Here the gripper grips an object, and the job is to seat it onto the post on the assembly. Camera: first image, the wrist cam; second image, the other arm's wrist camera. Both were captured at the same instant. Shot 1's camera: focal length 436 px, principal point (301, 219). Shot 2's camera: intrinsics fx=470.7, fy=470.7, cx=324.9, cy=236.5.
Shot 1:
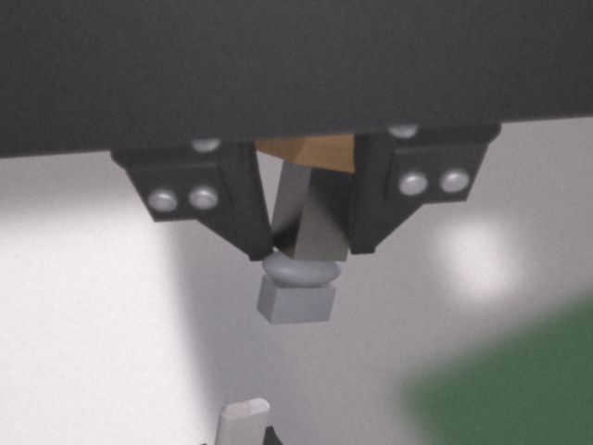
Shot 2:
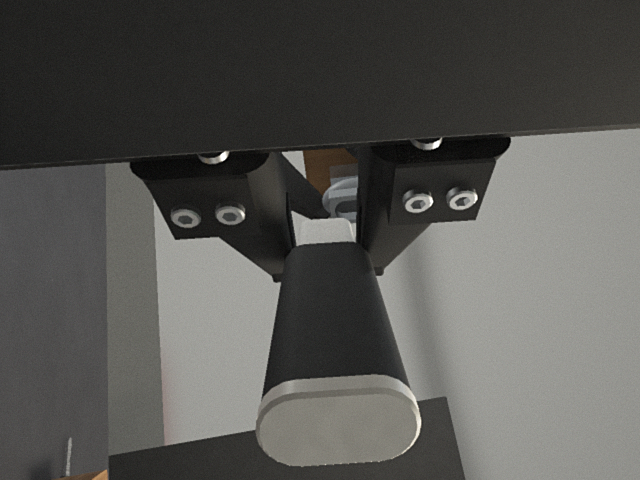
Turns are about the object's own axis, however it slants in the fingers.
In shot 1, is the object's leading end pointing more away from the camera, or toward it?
Away

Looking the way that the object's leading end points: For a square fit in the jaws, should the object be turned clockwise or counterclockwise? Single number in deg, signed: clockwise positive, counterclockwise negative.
30

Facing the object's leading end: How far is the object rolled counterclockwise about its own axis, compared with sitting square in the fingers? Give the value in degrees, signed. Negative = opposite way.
-30

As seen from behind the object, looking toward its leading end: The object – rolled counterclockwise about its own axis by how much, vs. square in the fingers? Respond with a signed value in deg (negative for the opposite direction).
30
